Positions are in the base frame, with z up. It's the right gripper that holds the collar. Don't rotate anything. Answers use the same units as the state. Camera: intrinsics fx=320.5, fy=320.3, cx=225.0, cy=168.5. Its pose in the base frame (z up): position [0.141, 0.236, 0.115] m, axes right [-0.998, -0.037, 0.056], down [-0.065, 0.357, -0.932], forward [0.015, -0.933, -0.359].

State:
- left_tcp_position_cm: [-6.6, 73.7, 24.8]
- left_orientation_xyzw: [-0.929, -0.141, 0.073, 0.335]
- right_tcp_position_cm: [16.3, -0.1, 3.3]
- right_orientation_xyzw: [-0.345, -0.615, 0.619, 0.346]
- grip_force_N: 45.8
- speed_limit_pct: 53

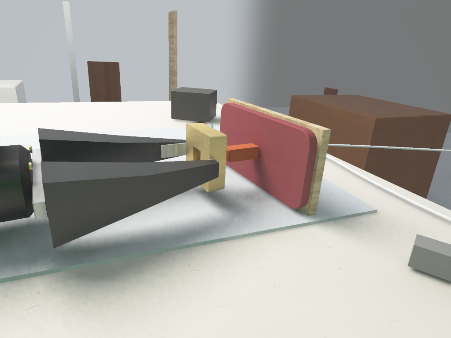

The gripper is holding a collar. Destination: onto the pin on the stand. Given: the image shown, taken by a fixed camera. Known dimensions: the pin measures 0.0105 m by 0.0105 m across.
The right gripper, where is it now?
[16.3, -0.1, 3.3]
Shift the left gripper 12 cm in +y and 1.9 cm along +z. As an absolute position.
[-6.6, 85.7, 26.7]
